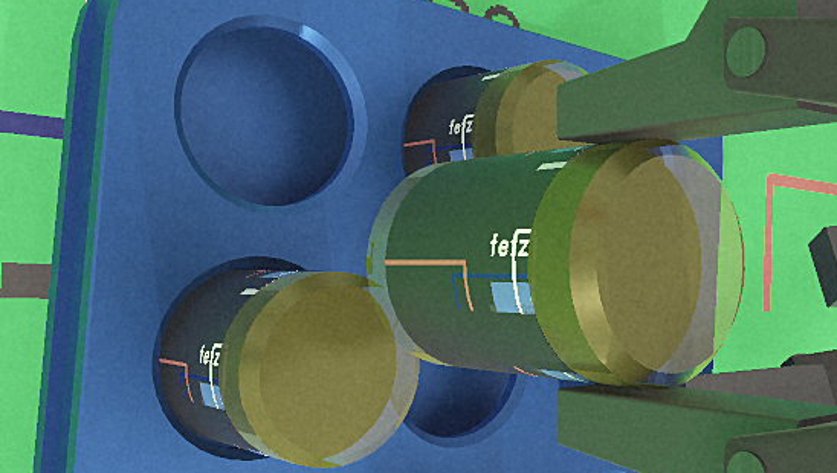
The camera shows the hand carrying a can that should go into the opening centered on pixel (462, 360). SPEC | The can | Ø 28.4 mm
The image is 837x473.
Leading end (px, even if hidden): (448,263)
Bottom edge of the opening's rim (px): (456,439)
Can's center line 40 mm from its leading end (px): (654,263)
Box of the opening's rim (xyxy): [393, 281, 524, 438]
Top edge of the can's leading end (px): (455,178)
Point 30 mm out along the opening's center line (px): (565,371)
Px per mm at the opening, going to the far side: 4.4
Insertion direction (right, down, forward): [-0.71, 0.01, 0.71]
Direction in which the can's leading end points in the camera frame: [-0.72, 0.01, 0.70]
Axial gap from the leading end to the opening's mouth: 40 mm
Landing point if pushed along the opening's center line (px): (311,263)
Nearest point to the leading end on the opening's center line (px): (607,376)

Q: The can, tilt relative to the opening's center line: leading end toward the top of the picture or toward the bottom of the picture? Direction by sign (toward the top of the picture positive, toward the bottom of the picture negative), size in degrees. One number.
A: 0.0

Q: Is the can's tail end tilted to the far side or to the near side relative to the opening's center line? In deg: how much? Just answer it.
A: Far side, 0.9°

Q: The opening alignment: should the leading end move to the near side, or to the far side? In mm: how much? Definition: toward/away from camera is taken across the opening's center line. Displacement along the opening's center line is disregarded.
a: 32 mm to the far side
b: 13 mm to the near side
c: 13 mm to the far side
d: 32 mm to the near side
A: a
